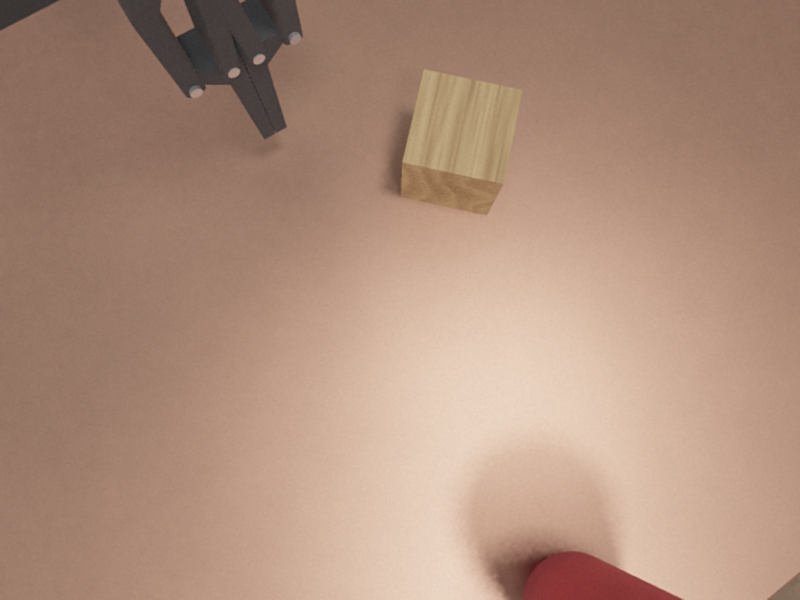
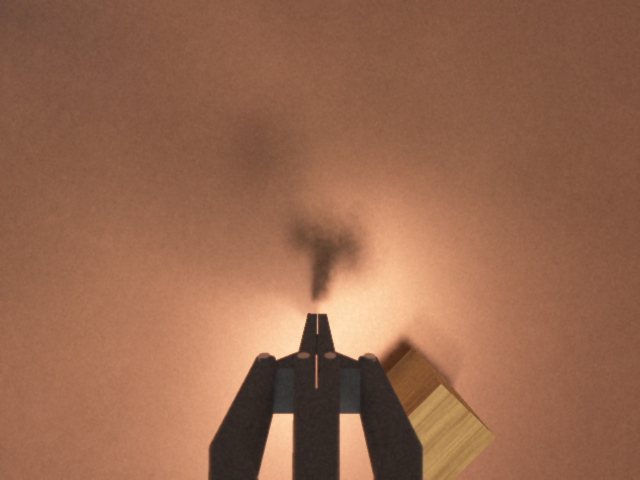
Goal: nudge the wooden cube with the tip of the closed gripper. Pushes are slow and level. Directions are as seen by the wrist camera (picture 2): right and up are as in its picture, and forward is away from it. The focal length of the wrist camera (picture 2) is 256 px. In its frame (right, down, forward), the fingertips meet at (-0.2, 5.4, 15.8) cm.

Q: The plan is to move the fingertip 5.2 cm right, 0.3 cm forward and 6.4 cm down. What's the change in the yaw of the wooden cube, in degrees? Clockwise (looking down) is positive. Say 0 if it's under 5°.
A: -35

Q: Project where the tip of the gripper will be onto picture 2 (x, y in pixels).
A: (400, 427)
